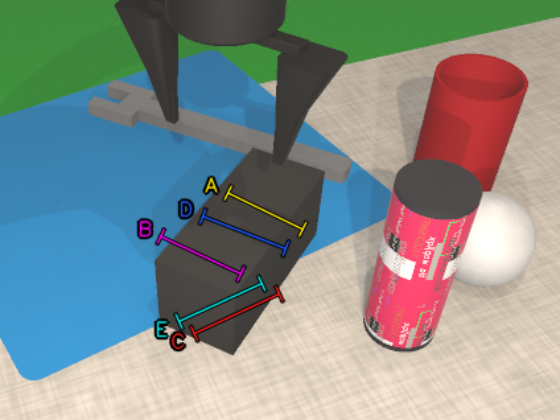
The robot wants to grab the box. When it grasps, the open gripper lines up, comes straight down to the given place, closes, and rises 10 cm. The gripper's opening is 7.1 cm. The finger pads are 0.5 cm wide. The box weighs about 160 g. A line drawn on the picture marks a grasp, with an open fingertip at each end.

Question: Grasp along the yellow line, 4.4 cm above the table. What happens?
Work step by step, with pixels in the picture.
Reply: Open fingertips: (228, 193) and (302, 229)
Way in: clear.
The fingers overlap it by 2.3 cm from their tips.
Width at the pads: 6.3 cm
Once gripped, the pads press on it about 5° from head-on.
Weight: about 160 g
Center of mass: (243, 245), 3.3 cm horizontally from the middle of where it's gripped
The pads can hold that.
Answer: It's held firmly, and lifts cleanly.
